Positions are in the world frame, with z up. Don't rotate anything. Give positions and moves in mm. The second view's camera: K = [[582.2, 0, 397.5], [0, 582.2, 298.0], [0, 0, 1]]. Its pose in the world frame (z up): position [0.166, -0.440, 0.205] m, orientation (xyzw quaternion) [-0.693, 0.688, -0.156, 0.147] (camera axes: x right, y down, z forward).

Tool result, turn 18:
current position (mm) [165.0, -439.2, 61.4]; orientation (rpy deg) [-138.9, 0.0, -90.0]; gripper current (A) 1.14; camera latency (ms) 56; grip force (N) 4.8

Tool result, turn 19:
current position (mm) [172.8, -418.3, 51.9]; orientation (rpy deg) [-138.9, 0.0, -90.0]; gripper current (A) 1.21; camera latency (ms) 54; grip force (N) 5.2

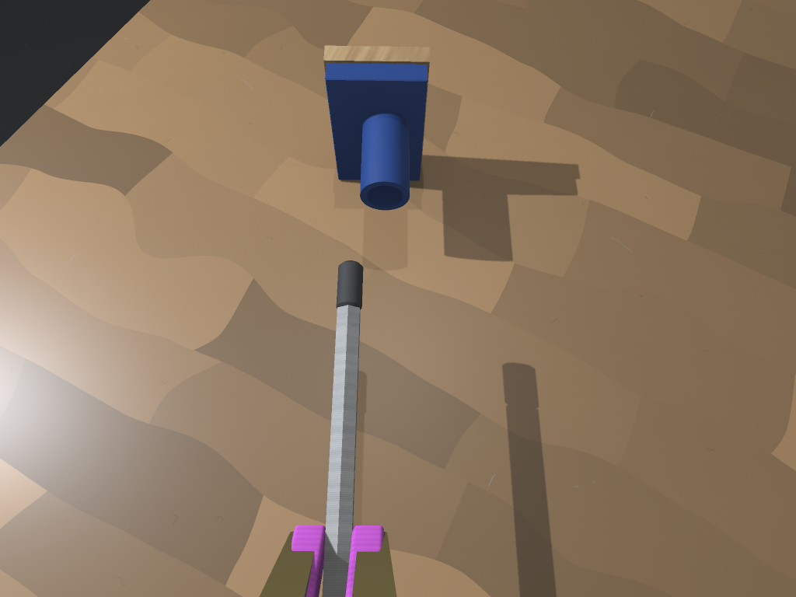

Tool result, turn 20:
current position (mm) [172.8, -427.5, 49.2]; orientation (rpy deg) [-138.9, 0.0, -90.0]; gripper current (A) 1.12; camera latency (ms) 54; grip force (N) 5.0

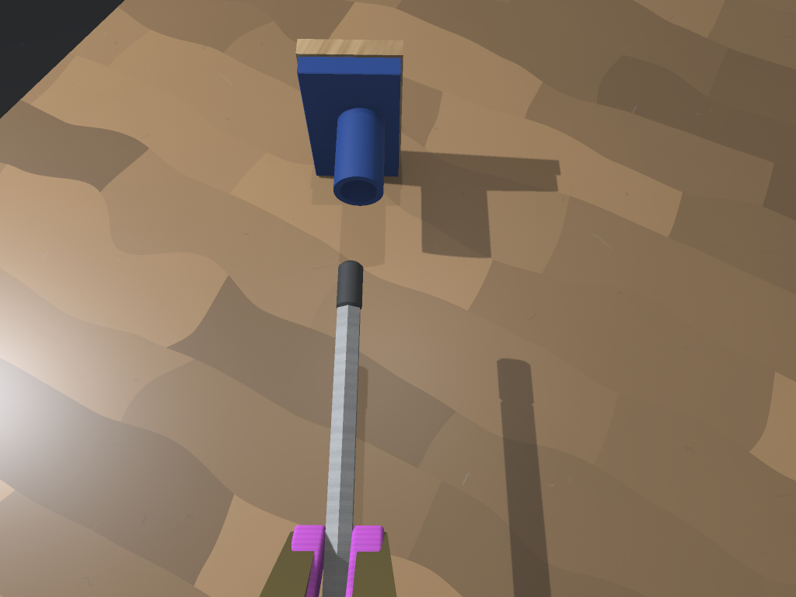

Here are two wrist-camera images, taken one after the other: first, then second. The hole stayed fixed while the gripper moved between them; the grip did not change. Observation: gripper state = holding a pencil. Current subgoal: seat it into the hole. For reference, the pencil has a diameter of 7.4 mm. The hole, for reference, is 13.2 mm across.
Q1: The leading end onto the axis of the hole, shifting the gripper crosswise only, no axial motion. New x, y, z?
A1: [172.8, -427.7, 32.8]
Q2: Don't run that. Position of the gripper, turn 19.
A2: [172.8, -418.3, 51.9]
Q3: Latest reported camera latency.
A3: 54 ms
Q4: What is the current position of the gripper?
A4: [172.8, -427.5, 49.2]
